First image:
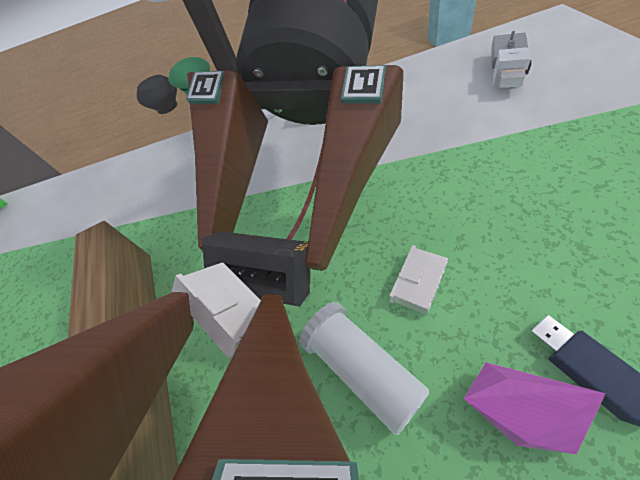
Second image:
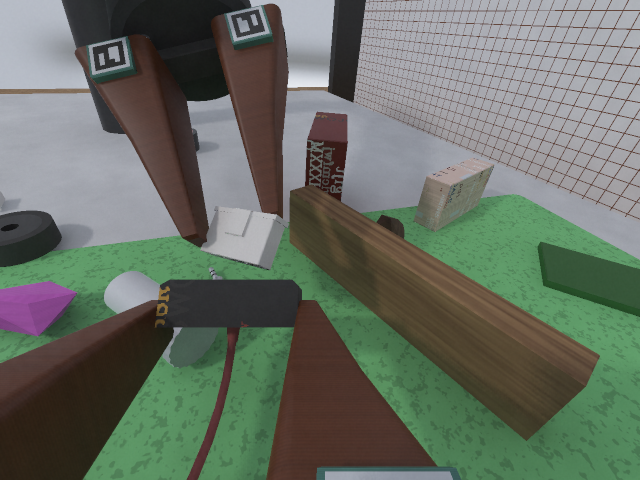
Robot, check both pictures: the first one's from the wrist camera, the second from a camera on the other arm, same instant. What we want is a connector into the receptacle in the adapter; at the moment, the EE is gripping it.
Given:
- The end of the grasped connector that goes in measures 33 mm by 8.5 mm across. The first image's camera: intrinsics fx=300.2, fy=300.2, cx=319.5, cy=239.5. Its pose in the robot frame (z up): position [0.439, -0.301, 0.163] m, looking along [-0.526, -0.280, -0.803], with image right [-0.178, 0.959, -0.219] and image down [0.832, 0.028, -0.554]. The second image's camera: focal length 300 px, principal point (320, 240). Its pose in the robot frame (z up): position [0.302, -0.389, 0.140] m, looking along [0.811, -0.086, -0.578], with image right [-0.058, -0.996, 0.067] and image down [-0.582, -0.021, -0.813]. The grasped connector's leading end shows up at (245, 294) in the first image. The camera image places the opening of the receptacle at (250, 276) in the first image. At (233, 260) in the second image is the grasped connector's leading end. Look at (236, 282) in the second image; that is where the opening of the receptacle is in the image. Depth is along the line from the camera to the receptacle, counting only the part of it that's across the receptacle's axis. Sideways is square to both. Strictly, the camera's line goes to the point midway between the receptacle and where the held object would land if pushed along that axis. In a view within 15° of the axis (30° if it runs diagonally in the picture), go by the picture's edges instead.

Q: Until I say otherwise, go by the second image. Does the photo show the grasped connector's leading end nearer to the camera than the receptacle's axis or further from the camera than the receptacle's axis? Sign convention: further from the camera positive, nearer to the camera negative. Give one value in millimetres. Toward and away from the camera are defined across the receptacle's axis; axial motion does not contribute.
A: 4.1
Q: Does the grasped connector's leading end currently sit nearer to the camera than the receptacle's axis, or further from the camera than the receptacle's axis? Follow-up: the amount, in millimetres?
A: Further, 4.1 mm
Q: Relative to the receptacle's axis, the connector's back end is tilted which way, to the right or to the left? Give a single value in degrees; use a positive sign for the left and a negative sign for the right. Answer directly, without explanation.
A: -16
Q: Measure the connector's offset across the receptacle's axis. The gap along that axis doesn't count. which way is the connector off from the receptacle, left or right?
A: left
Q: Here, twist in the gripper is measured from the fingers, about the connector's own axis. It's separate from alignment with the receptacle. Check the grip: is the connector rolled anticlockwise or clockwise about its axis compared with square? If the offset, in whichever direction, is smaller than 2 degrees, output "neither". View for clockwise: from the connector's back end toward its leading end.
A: Clockwise
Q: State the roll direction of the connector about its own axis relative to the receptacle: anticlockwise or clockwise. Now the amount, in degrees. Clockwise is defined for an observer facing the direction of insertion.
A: Clockwise, 27 degrees
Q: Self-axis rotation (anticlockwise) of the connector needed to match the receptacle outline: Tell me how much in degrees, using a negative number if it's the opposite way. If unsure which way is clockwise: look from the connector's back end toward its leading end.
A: 27
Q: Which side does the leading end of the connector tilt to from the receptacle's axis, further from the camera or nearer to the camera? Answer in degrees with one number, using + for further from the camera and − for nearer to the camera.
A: 5
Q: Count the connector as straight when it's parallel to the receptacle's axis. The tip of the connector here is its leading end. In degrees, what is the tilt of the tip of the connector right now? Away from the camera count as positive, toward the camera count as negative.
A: +5°
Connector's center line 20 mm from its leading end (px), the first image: (202, 315)
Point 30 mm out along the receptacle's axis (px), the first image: (207, 309)
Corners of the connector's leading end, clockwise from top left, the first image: (222, 261), (276, 315), (268, 329), (217, 276)
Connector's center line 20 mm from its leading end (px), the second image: (250, 215)
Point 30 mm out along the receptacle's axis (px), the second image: (241, 209)
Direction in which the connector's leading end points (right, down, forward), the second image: [-0.29, 0.93, -0.22]
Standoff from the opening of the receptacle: 9.5 mm
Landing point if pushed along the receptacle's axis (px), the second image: (232, 283)
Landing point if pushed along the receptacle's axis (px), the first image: (256, 285)
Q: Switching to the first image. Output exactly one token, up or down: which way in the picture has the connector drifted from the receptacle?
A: down
